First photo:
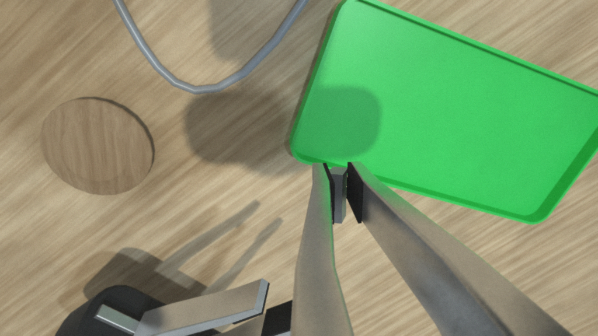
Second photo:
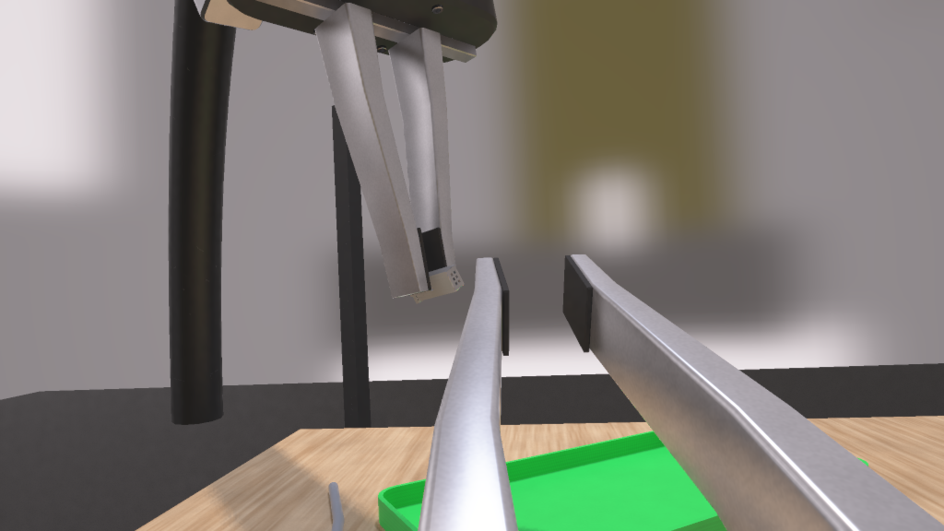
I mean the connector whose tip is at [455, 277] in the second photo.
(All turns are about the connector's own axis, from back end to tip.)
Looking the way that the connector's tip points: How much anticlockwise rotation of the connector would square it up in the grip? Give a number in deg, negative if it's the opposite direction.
23.0
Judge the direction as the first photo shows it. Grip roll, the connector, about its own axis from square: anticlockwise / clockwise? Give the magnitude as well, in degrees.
Clockwise, 23.0 deg
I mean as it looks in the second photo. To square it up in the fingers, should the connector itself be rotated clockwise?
Yes
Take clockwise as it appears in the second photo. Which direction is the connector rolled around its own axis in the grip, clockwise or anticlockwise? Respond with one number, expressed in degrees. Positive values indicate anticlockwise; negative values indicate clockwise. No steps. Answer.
23.0
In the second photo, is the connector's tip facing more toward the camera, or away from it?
Toward
